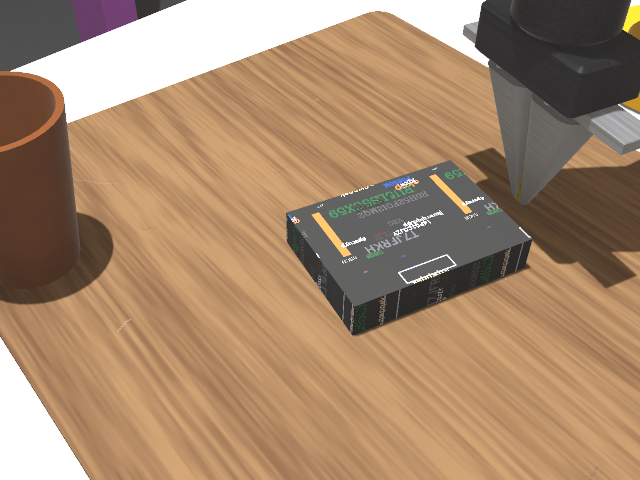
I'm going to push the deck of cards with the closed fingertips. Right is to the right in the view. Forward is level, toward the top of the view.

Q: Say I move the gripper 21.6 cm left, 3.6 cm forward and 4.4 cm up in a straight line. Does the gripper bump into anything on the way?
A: Yes
